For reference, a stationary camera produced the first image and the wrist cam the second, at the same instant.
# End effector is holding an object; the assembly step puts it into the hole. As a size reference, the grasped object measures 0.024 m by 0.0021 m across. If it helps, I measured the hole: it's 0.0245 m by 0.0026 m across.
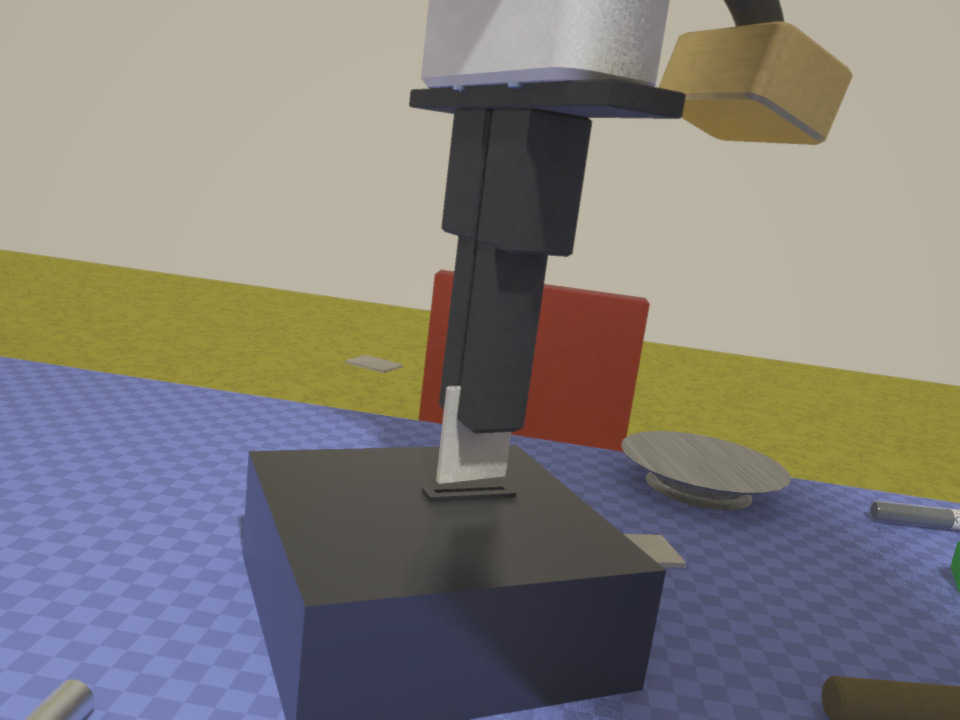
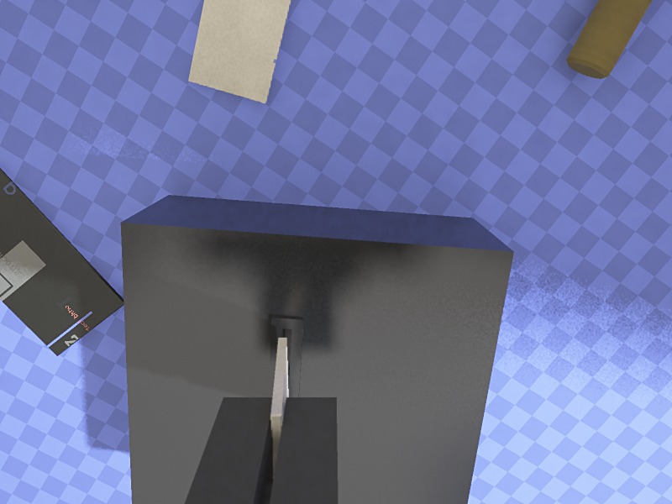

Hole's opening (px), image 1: (469, 489)
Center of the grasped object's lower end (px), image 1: (471, 479)
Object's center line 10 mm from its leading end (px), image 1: (474, 450)
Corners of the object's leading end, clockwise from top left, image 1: (436, 481), (502, 474), (505, 476), (438, 484)
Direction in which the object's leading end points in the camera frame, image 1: [-0.12, 0.95, 0.29]
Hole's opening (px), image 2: (284, 370)
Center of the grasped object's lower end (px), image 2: (284, 378)
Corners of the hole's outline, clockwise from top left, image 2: (282, 328), (292, 329), (287, 409), (277, 409)
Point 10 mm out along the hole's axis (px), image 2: (281, 390)
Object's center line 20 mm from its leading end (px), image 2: (280, 427)
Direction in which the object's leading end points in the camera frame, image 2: [-0.05, -0.31, 0.95]
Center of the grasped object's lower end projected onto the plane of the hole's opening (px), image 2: (285, 370)
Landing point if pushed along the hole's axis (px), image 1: (469, 489)
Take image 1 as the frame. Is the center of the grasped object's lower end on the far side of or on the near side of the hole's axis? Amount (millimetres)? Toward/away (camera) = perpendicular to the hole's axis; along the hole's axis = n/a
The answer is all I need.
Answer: Near side, 0.2 mm
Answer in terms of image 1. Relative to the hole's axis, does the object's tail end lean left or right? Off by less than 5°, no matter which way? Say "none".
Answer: none
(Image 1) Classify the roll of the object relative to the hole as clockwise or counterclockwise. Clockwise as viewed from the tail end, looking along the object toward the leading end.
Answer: Counterclockwise
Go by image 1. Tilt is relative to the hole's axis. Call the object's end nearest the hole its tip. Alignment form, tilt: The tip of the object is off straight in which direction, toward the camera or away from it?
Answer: The tip is off straight by 3.6° away from the camera.
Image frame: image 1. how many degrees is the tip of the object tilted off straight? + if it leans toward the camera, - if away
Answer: -3.6°
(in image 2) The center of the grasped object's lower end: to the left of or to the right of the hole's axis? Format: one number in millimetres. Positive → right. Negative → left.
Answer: 0.2
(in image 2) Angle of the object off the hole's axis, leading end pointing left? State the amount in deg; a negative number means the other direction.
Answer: 3.4
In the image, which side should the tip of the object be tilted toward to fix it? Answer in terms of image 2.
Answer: Right
